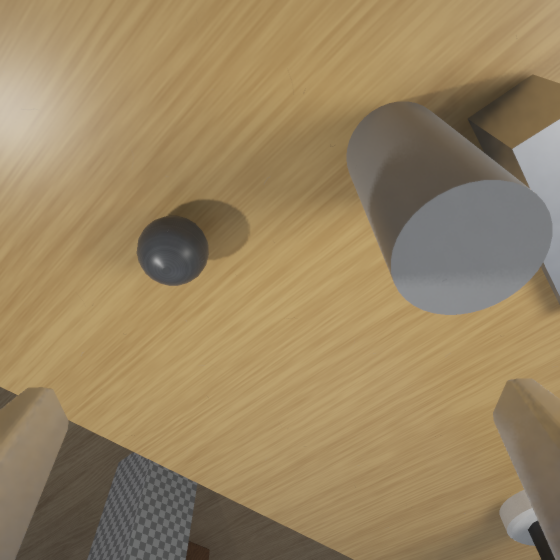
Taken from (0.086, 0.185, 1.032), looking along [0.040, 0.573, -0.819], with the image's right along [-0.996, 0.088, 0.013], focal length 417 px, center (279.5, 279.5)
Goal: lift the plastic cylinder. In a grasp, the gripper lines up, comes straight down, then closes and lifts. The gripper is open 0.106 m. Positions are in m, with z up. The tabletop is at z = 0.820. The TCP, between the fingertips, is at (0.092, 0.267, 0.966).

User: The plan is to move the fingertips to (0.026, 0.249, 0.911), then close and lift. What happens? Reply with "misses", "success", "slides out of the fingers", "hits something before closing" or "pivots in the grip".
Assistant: success
